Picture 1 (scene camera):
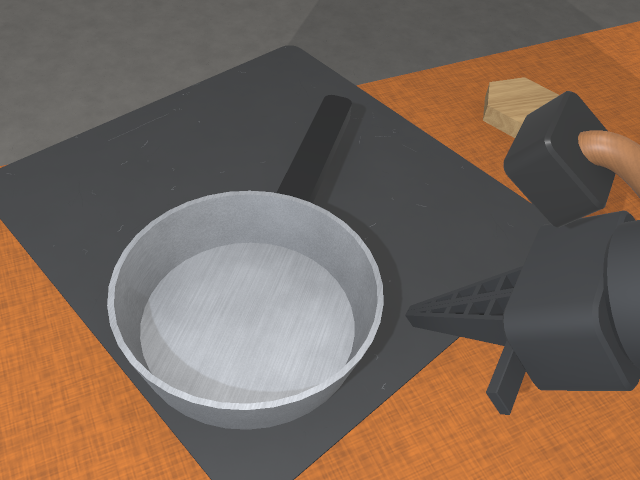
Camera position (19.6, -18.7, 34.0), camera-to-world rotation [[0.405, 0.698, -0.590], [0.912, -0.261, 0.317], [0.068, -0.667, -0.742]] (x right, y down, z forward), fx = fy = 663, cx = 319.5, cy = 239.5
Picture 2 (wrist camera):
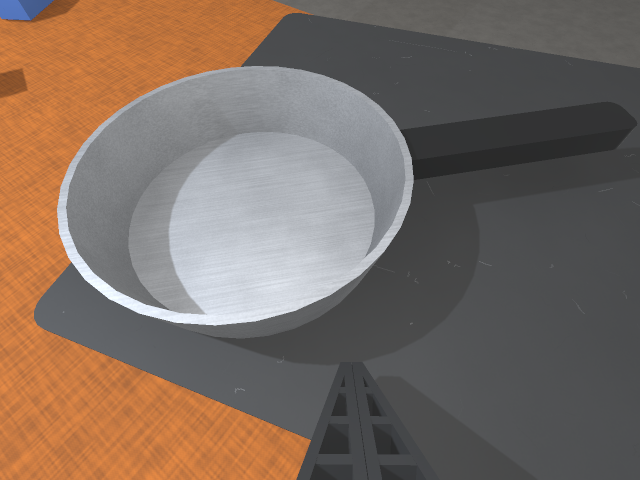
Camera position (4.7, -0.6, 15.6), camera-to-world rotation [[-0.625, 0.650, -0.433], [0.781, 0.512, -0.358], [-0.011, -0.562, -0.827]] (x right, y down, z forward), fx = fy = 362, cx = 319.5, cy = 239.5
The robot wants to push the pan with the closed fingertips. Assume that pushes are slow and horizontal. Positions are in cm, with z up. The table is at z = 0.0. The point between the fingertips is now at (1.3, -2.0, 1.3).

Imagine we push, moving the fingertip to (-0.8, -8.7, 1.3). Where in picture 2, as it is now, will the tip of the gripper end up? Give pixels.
(262, 246)

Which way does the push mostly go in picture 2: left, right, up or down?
up

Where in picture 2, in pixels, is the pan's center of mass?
(267, 197)

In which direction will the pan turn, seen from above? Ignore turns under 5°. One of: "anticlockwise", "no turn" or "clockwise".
clockwise

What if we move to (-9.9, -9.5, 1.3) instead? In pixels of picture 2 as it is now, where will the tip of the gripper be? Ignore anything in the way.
(359, 137)

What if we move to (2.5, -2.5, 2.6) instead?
(320, 383)
